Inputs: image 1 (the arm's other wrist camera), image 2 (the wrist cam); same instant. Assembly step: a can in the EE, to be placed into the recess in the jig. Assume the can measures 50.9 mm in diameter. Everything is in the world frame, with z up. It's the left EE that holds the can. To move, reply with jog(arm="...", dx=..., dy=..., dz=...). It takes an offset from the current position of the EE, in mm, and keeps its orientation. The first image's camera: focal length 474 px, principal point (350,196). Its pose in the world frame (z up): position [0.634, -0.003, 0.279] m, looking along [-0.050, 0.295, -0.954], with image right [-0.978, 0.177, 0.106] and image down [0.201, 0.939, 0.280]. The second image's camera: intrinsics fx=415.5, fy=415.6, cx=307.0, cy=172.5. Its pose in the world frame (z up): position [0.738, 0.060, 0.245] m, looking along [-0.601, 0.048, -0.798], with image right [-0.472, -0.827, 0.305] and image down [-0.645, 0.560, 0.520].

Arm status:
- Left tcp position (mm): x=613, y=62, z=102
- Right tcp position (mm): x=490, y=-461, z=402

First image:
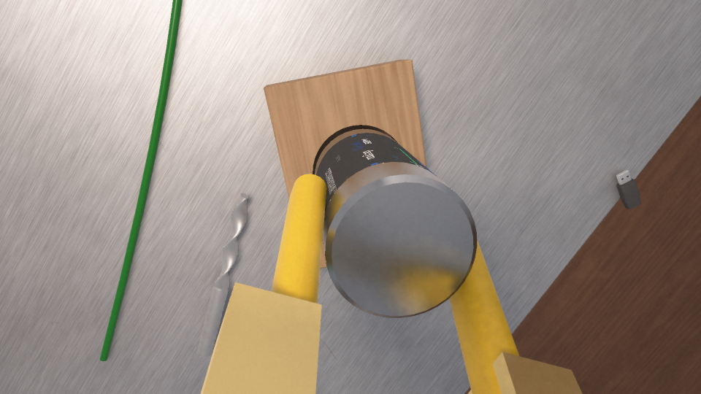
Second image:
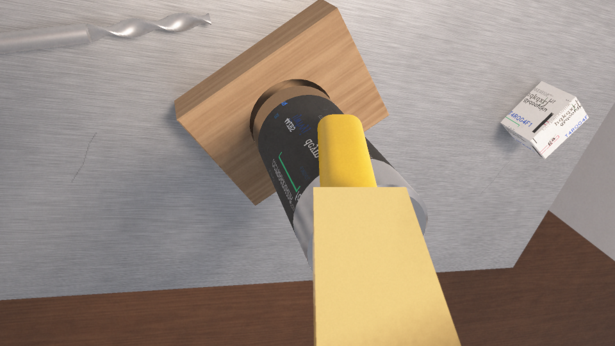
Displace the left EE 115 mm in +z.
jog(arm="left", dx=0, dy=0, dz=115)
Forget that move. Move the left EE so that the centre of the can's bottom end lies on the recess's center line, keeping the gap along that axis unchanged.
jog(arm="left", dx=0, dy=0, dz=0)
